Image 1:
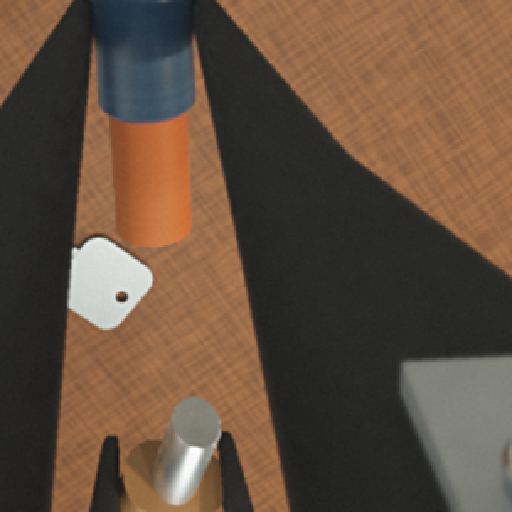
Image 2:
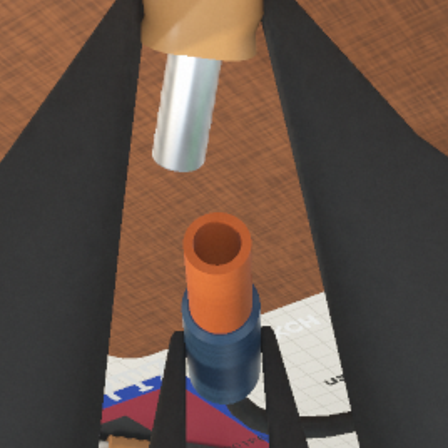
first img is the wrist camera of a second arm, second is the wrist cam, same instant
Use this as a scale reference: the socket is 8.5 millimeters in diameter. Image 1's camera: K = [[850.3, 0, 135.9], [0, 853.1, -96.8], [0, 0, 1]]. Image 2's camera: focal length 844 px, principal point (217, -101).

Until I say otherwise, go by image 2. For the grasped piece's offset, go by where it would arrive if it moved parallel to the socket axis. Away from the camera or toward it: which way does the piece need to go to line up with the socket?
away
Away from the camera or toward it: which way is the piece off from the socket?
toward
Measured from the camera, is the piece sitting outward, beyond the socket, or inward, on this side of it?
Inward
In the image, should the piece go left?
No
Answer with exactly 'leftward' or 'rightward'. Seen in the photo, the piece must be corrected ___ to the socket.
rightward
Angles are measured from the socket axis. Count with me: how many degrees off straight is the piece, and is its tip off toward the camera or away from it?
23 degrees, toward the camera.
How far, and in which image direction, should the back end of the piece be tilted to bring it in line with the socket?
13° to the left
